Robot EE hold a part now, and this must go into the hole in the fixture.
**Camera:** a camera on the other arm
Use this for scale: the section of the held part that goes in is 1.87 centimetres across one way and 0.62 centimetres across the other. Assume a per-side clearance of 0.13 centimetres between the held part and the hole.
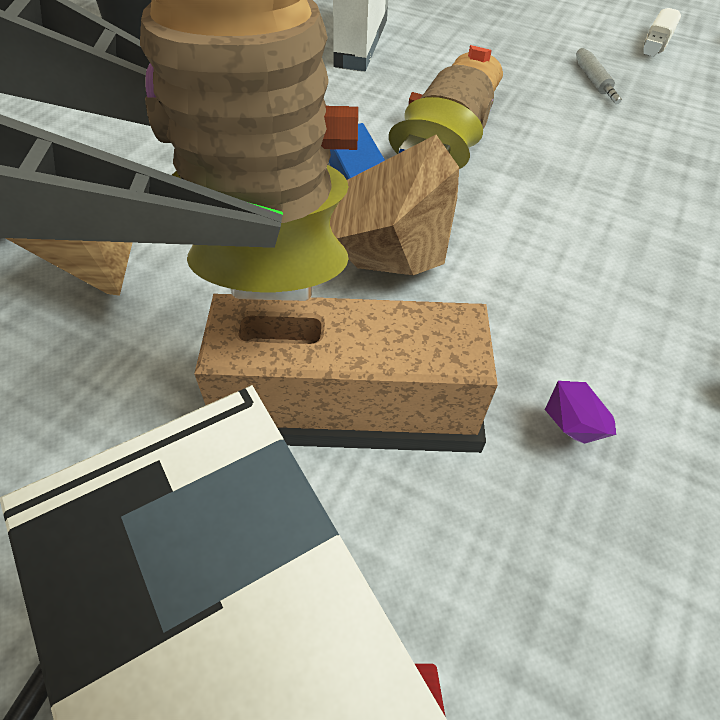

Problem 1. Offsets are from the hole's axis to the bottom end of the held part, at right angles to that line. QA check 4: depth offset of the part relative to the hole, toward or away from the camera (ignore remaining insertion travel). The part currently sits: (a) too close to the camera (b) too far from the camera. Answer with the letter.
a

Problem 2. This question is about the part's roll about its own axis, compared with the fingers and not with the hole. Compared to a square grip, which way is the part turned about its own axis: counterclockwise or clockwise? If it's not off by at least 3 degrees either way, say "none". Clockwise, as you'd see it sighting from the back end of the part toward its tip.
none

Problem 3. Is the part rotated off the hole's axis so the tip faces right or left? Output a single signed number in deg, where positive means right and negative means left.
1

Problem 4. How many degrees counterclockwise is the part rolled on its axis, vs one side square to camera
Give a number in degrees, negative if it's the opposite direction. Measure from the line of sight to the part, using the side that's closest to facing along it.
-13

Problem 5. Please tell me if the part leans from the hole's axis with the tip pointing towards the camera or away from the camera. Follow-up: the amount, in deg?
1 degree towards
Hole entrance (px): [280, 327]
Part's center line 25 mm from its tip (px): [259, 201]
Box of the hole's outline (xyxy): [238, 313, 321, 341]
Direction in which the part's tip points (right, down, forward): [-0.01, 0.60, 0.80]
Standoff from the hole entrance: 1.6 cm
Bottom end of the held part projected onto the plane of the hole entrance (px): [278, 334]
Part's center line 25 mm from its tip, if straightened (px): [261, 203]
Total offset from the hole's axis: 0.2 cm
